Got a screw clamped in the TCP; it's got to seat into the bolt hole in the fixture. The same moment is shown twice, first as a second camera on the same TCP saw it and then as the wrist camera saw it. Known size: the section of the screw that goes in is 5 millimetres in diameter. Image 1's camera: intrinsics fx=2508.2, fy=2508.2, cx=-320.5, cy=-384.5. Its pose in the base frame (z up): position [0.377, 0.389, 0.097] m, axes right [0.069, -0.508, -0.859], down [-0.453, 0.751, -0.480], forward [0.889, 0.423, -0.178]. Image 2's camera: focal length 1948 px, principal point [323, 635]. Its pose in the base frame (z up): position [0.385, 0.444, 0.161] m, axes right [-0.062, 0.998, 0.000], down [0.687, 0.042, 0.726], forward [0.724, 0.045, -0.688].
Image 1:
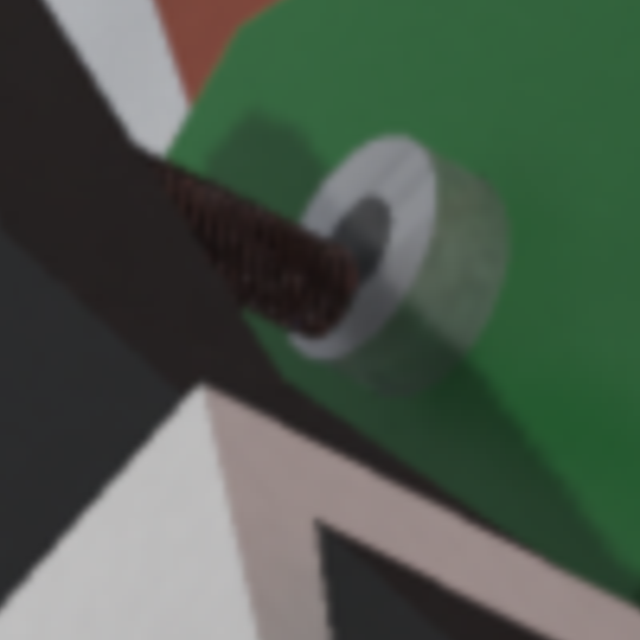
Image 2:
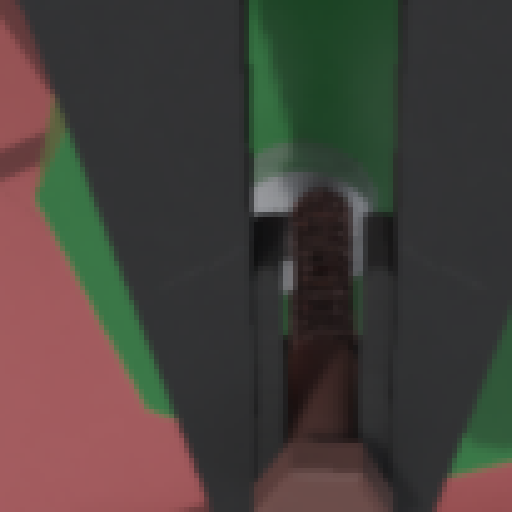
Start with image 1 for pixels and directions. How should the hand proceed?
Swing the screw's rear end 2.0 degrees away from the viewer, pivoting on its tip. Shift the screw 2.8 mm toward the top of the picture and 1.9 mm away from the viewer. Then guide it straight in.
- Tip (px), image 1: [327, 295]
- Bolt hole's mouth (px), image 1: [356, 245]
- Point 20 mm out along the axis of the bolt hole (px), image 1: [20, 65]
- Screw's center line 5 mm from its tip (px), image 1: [244, 253]
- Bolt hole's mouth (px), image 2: [302, 235]
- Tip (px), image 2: [322, 213]
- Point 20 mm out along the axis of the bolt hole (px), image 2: [300, 394]
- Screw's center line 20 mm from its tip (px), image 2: [322, 364]
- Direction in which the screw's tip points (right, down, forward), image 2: [0.00, -0.70, 0.72]
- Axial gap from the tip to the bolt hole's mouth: 1.3 mm
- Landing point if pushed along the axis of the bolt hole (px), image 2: [322, 203]
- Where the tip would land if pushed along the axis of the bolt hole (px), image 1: [350, 306]

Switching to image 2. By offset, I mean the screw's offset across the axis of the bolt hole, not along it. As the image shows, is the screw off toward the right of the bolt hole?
Yes

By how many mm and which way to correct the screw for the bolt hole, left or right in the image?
1.5 mm left
